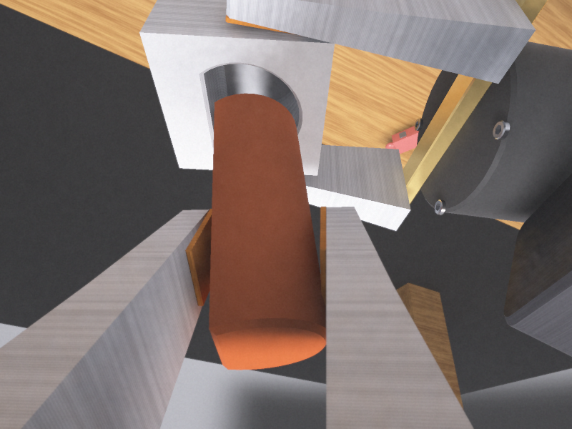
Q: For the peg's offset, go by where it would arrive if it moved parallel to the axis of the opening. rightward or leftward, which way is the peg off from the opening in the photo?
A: rightward

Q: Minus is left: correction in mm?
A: -1.9 mm

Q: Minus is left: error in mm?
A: 1.9 mm

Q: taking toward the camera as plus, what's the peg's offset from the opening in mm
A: -3.5 mm

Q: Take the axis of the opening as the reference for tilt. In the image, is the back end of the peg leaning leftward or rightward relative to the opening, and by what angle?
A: Rightward, 8°

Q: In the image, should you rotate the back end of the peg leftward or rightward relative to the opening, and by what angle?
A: Leftward, 8°

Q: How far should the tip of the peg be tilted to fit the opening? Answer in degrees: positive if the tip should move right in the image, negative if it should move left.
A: +8°
